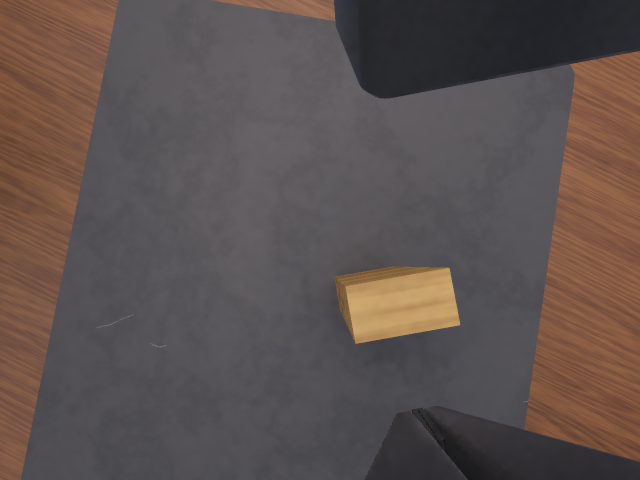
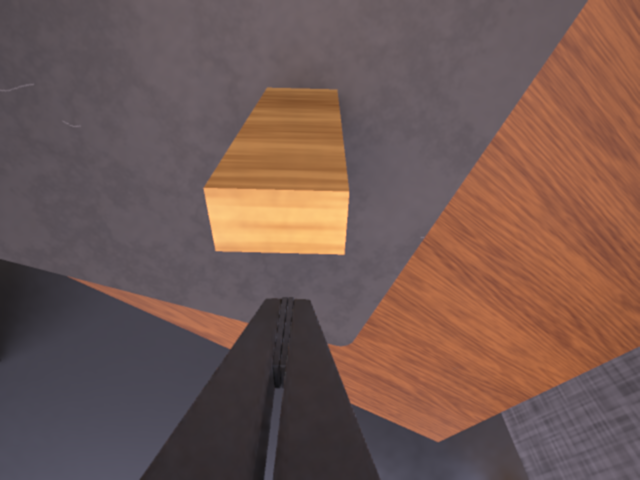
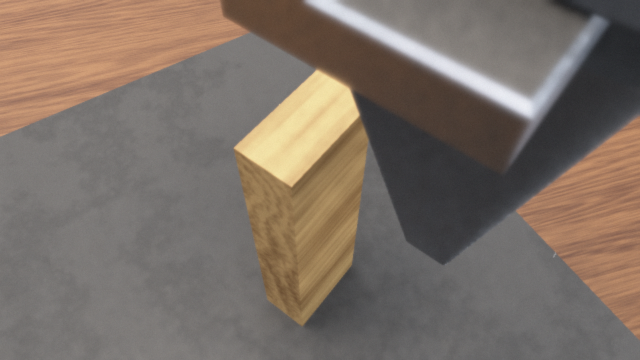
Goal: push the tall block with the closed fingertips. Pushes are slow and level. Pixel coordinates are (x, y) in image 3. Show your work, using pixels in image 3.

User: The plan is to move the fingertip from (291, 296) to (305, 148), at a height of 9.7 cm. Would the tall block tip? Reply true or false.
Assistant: Center of mass: (308, 222)
The push is 9.7 cm up, and the edge of the base is 1.9 cm past the center of mass.
Tipping takes table friction over about 0.2, and most tables have more.
Answer: true
